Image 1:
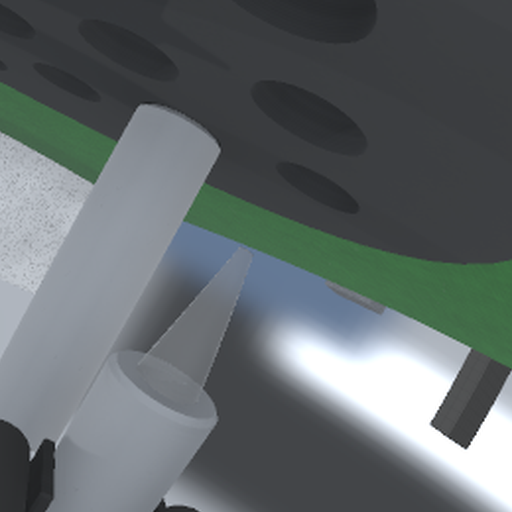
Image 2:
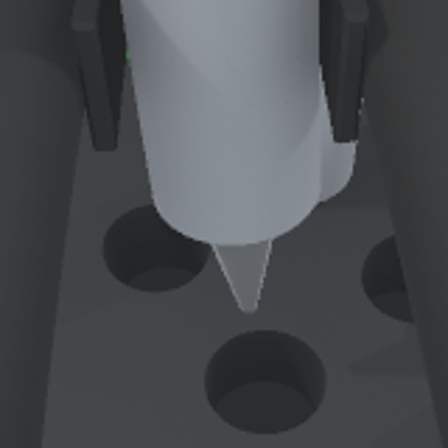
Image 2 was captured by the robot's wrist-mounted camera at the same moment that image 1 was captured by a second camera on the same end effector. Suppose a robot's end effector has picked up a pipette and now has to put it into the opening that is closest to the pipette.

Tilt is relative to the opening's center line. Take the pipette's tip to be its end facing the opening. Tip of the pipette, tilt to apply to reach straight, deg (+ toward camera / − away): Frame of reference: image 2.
-10.0°
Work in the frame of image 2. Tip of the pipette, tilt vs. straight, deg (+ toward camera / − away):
10.0°
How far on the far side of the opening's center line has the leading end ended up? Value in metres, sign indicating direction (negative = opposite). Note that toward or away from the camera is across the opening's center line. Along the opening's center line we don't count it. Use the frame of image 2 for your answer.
0.0033
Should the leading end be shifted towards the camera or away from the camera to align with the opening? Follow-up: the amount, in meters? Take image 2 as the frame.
0.0033 m towards
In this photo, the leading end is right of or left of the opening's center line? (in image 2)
left
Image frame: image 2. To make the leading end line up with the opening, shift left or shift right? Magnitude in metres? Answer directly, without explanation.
0.0025 m right
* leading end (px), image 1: (247, 250)
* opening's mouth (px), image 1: (308, 119)
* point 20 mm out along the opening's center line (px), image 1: (246, 237)
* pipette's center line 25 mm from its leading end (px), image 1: (163, 388)
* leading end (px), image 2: (248, 306)
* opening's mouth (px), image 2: (265, 380)
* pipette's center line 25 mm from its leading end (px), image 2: (236, 183)
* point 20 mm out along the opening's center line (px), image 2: (266, 330)
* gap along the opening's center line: 0.0210 m
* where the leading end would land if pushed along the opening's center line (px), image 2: (249, 362)
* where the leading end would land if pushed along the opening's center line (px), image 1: (310, 130)
